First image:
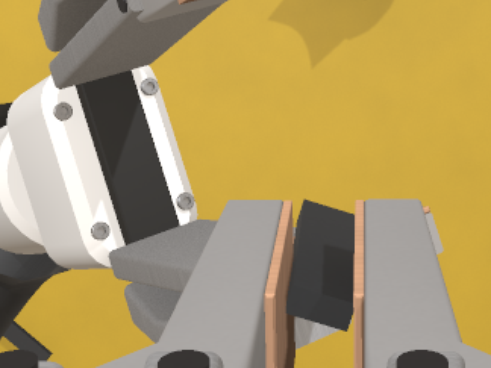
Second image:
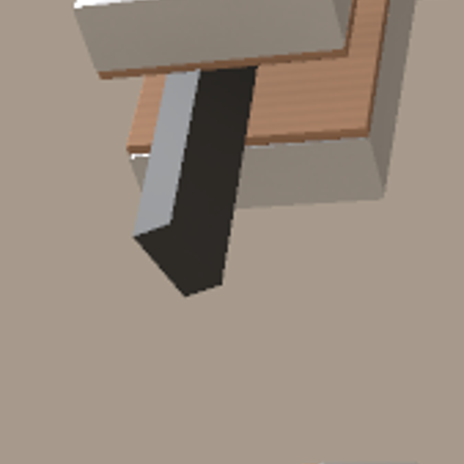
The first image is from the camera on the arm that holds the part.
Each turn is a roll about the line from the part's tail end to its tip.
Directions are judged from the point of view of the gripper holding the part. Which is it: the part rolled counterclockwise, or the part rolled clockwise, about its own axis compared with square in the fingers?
Clockwise
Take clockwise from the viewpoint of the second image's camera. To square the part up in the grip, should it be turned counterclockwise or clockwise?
Clockwise
